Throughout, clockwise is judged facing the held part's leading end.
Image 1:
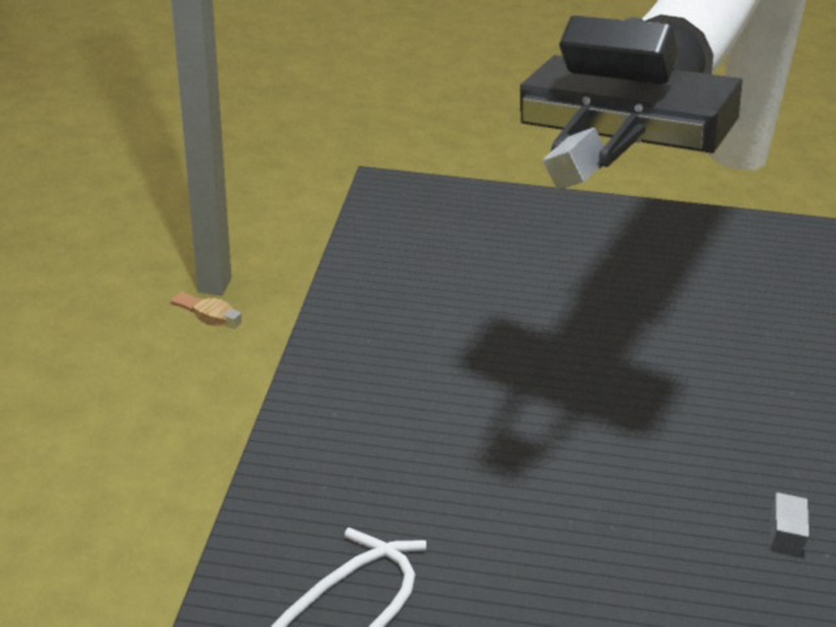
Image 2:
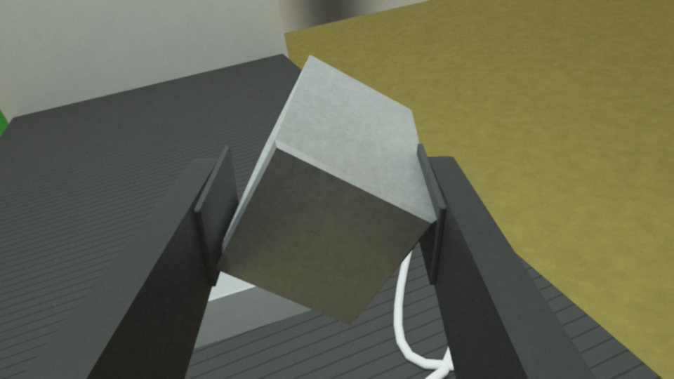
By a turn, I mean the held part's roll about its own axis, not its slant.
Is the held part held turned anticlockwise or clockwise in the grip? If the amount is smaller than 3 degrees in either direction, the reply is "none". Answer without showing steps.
Anticlockwise
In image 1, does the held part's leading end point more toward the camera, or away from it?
Toward
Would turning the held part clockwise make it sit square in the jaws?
Yes
